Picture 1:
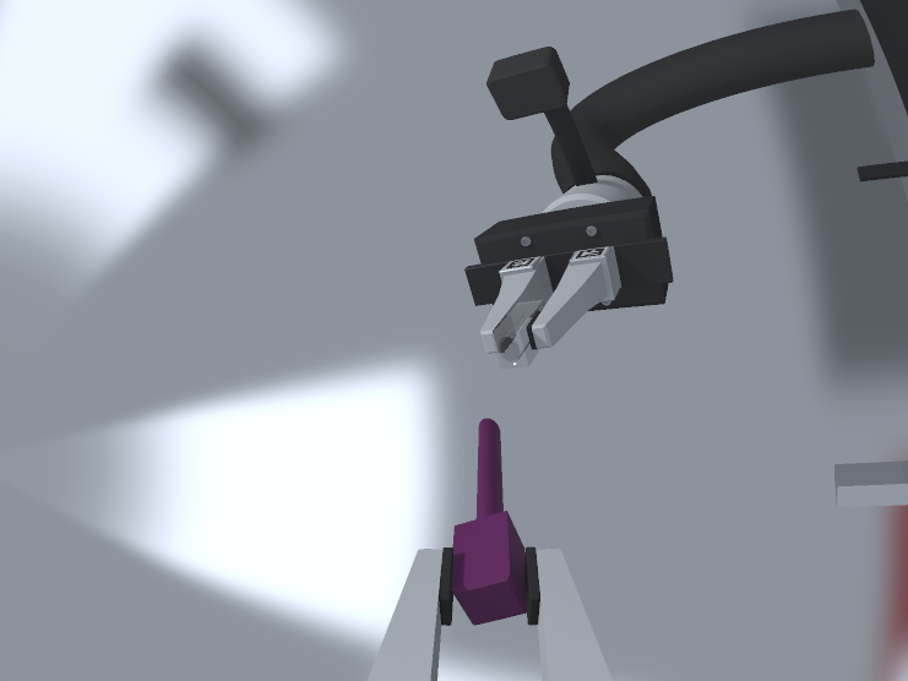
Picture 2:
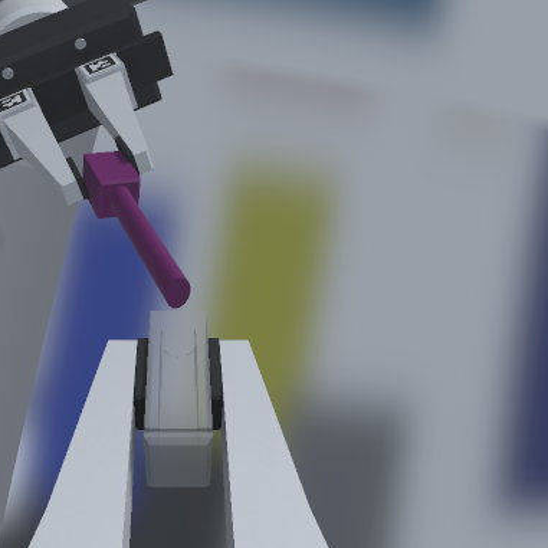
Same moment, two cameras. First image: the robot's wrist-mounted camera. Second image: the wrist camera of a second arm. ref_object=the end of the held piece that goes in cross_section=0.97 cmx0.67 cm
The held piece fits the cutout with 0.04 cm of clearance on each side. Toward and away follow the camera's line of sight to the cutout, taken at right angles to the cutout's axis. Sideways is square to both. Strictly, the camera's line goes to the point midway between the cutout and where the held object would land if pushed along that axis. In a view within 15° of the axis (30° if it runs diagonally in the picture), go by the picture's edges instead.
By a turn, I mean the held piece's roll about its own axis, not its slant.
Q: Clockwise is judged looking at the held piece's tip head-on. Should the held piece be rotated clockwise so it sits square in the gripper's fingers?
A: no
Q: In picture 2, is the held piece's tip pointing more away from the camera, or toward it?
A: toward
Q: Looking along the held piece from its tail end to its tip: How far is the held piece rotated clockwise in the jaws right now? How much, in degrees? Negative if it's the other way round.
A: -20
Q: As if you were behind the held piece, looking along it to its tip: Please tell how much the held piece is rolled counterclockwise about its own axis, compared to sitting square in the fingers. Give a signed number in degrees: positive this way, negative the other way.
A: +20
